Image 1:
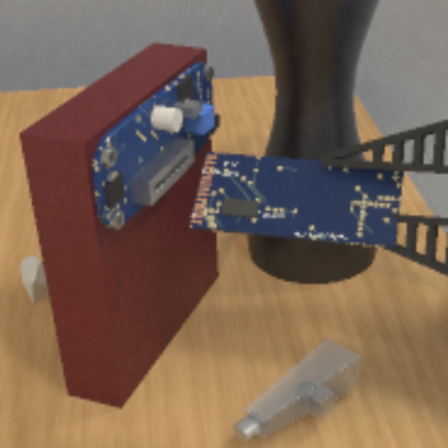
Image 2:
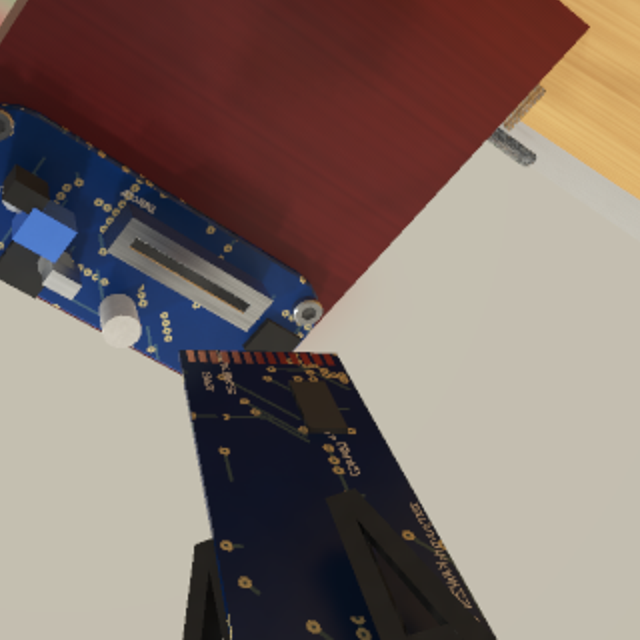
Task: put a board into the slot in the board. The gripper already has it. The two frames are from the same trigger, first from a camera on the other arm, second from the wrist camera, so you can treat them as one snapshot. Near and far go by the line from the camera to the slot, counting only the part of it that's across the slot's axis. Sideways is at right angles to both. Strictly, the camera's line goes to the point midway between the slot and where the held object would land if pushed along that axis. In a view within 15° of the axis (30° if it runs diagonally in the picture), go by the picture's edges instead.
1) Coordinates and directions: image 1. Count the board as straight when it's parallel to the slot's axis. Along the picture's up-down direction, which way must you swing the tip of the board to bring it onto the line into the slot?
Upward
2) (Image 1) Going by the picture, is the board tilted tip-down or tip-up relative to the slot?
tip-down
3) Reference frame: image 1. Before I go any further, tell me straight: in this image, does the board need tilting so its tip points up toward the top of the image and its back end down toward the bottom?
Yes
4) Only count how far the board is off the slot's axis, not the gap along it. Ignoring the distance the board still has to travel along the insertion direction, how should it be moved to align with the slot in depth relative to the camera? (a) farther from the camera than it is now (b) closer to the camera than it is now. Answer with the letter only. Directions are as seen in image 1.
a
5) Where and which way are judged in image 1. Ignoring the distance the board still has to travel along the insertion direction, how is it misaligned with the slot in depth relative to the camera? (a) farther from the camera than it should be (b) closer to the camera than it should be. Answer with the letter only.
b
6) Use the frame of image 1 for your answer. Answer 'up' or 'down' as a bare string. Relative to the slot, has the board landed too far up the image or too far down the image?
down
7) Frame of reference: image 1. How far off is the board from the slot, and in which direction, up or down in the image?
4.6 mm down
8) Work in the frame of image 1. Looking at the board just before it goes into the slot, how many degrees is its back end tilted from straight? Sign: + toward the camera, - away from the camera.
-6°
